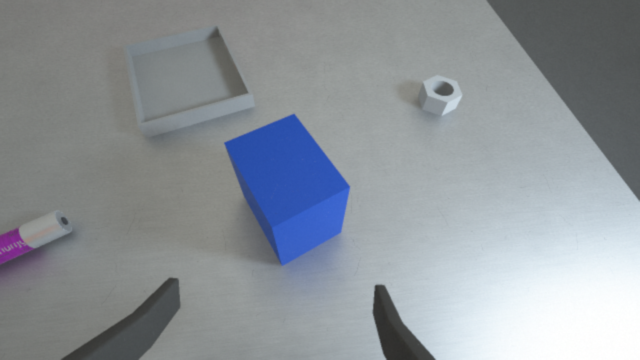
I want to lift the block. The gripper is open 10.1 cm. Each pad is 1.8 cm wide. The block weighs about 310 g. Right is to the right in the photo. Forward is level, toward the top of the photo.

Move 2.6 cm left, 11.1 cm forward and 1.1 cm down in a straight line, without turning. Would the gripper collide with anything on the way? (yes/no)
yes
